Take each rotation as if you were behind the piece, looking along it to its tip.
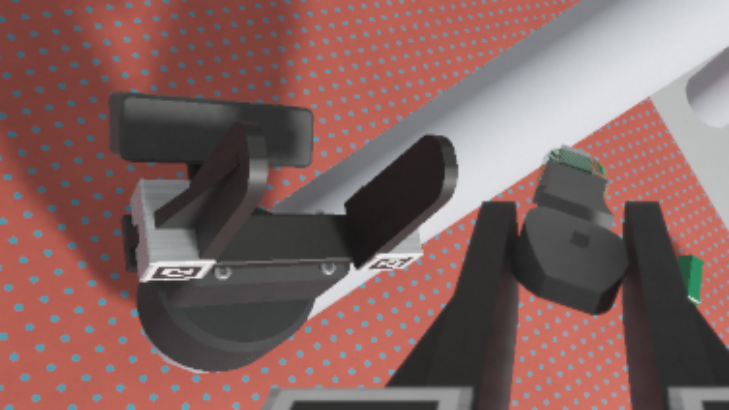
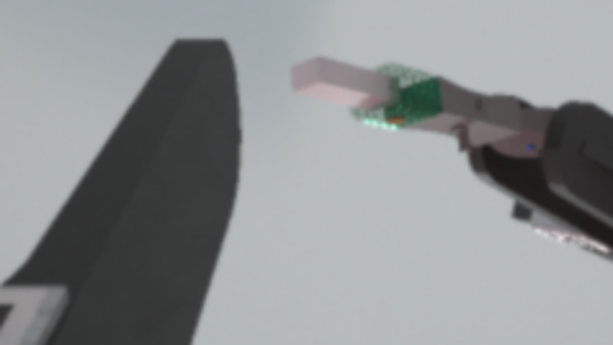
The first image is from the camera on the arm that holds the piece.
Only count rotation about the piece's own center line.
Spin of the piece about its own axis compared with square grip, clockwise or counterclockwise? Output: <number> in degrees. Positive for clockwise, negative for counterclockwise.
19
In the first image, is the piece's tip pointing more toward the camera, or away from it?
Away
